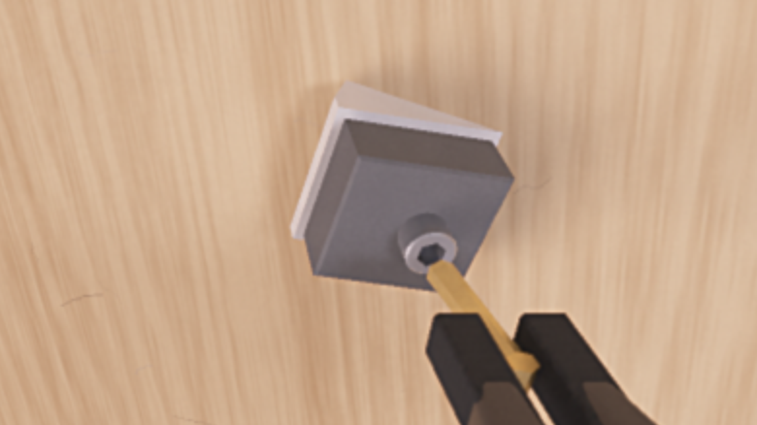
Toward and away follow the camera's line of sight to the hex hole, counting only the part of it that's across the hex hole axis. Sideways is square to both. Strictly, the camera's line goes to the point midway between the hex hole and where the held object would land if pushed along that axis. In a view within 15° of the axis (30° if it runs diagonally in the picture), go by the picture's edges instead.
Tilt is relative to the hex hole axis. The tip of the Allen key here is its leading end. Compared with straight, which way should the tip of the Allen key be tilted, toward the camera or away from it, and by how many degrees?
Away from the camera, 6°
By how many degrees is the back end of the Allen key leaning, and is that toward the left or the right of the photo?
10°, toward the right.
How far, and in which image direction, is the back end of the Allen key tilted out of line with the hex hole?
10° to the right
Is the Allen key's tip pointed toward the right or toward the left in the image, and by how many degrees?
Toward the left, 10°
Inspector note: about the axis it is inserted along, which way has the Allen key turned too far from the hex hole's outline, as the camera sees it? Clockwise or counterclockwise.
counterclockwise
